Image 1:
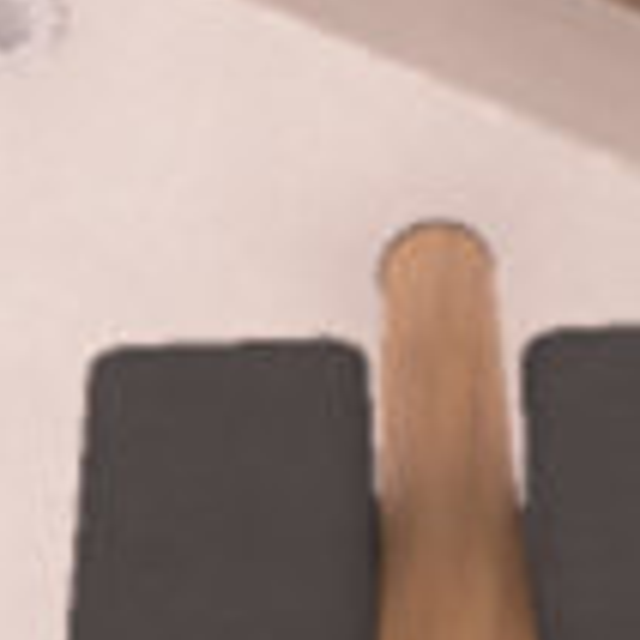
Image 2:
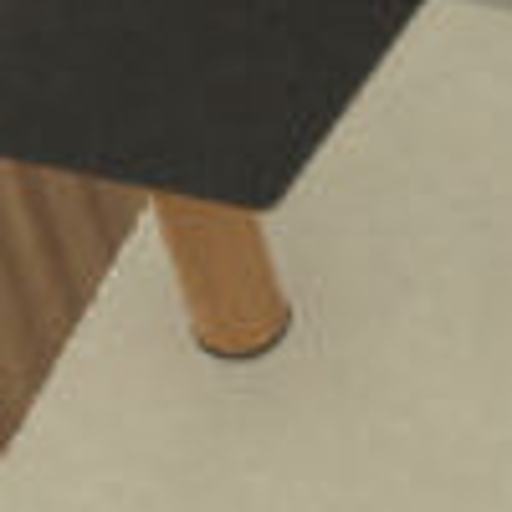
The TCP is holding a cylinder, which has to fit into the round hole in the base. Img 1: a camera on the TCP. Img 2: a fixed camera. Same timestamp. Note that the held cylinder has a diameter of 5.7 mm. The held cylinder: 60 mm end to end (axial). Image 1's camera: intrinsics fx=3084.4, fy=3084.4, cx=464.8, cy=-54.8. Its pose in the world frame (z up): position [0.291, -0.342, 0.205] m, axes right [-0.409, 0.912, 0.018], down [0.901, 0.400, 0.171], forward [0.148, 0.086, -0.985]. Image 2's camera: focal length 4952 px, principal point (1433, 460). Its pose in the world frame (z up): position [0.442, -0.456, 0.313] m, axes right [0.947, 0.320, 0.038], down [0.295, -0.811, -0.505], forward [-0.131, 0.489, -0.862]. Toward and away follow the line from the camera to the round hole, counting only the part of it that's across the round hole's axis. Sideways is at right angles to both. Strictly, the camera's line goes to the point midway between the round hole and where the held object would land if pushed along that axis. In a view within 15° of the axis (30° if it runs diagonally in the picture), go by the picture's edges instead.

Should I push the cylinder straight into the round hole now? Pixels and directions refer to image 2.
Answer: Yes. It's lined up and straight, so push it straight in.
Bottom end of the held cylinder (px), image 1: (438, 279)
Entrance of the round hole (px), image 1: (437, 276)
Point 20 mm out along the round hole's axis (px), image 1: (441, 398)
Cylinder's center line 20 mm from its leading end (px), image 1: (444, 402)
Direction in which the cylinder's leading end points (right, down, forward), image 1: [-0.02, -0.17, 0.99]
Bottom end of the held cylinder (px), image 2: (239, 313)
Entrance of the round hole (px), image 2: (240, 319)
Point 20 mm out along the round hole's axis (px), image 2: (182, 137)
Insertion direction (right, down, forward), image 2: [-0.04, 0.50, 0.86]
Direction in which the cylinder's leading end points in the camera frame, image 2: [-0.04, 0.51, 0.86]
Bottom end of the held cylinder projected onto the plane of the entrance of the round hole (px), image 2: (240, 318)
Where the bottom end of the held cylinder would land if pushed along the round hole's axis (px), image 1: (438, 276)

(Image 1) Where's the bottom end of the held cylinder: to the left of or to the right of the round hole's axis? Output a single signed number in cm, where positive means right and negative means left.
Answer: 0.0
